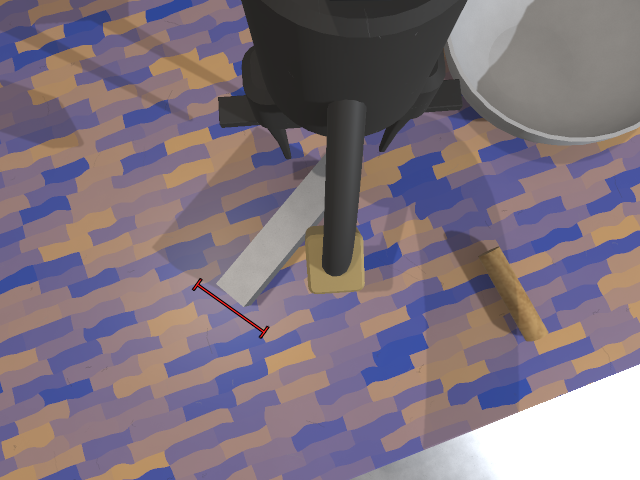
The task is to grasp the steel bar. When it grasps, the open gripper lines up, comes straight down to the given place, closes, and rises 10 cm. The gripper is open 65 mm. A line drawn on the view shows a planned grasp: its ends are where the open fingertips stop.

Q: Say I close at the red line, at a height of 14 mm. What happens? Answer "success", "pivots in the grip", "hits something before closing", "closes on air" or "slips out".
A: closes on air
